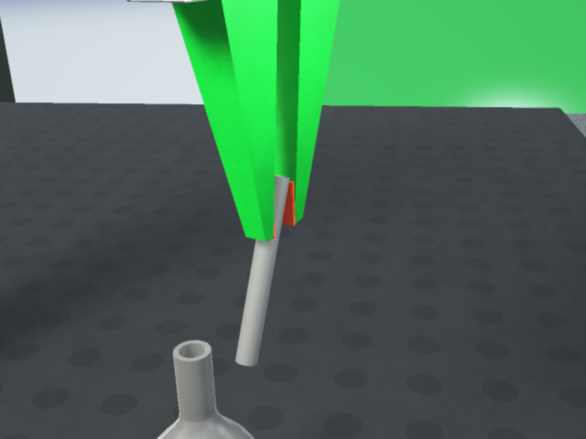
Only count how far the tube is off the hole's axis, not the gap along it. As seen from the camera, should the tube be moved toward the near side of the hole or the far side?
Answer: far
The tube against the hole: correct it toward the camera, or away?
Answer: away
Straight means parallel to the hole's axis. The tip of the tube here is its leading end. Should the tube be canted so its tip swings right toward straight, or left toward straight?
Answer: Right
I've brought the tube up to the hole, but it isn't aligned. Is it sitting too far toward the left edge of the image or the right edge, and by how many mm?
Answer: The right edge, 21.7 mm
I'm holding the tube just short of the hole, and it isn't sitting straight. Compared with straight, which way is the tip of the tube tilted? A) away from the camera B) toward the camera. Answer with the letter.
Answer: B
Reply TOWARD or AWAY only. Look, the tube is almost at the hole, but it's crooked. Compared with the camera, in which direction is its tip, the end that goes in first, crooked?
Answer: TOWARD
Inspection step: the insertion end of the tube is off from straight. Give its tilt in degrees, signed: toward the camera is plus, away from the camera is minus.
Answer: 13°
